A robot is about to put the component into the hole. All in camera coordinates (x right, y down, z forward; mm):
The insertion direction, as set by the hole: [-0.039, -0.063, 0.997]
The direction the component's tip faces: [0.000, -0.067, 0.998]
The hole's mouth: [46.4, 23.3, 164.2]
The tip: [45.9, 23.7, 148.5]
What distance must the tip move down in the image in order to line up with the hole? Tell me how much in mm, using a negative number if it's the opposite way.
0.6

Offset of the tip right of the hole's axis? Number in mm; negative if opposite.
-1.1

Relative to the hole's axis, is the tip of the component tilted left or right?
Right

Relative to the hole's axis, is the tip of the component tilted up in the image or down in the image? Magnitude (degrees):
0°
